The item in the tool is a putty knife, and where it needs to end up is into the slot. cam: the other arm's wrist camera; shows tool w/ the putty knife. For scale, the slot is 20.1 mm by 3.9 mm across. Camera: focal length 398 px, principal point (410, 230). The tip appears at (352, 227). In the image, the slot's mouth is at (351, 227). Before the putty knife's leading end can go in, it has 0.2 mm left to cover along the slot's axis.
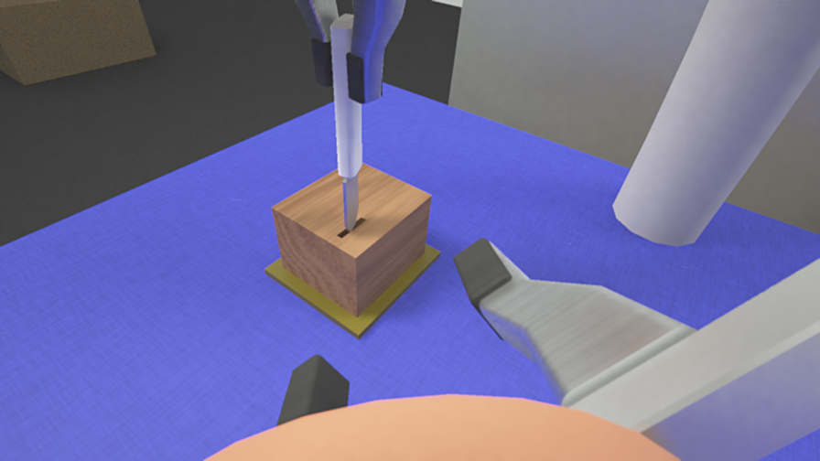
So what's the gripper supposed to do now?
Turn the putty knife 22° clockwise, as seen from its top. Then push it straight in.
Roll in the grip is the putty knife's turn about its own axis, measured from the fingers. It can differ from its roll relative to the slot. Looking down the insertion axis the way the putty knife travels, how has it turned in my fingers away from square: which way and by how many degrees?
Counterclockwise, 29 degrees
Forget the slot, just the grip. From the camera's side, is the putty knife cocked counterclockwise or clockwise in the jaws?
counterclockwise
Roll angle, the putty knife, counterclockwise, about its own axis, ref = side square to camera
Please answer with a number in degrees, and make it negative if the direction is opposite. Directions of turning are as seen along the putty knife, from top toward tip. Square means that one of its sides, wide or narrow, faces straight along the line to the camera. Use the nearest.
-21
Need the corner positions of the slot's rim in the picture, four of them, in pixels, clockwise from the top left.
(336, 235), (361, 217), (366, 219), (341, 238)
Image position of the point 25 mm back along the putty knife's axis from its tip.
(351, 190)
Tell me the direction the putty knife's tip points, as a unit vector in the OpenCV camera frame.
[-0.07, 0.75, 0.66]
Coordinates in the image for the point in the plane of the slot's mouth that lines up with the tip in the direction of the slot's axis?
(352, 227)
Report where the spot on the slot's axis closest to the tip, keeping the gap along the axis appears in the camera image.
(351, 227)
